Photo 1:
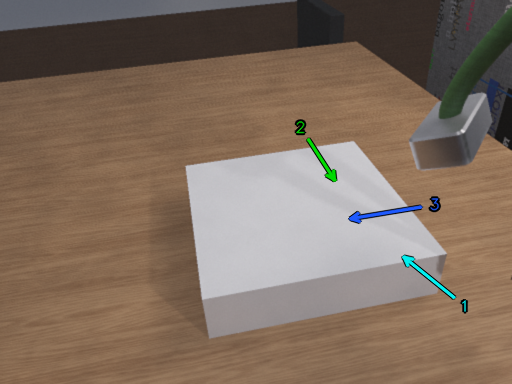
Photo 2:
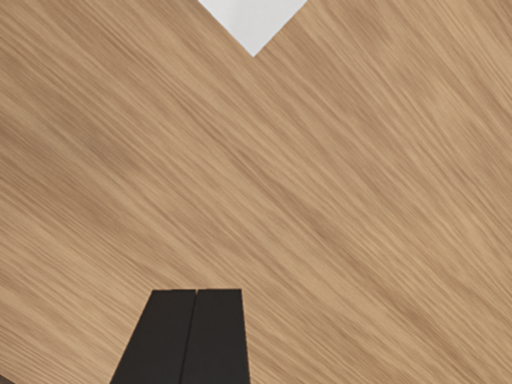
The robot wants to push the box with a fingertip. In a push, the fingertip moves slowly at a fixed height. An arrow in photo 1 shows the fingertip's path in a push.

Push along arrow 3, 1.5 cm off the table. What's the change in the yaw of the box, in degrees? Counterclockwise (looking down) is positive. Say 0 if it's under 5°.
0
